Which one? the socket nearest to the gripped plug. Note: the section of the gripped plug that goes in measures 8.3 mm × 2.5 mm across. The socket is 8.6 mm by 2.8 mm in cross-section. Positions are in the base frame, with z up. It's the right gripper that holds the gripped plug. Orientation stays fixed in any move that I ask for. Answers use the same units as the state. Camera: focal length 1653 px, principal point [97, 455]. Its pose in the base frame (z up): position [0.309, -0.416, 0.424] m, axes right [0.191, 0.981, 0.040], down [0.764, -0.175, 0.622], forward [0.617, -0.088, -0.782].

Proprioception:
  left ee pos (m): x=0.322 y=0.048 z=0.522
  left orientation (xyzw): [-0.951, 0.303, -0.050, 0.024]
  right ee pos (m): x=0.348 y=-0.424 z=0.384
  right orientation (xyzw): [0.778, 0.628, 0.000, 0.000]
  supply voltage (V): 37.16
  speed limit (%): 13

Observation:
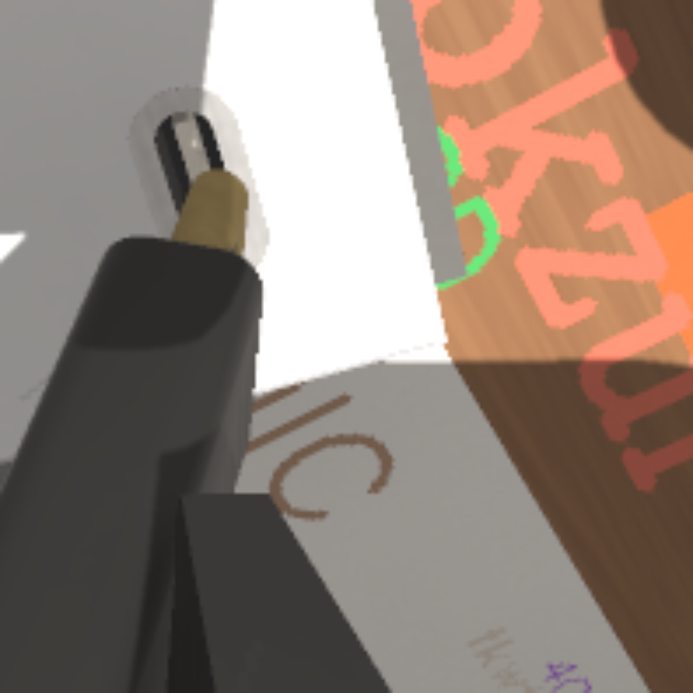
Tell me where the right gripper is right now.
x=0.348 y=-0.424 z=0.384
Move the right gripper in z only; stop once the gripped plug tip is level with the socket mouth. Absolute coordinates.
x=0.348 y=-0.424 z=0.377
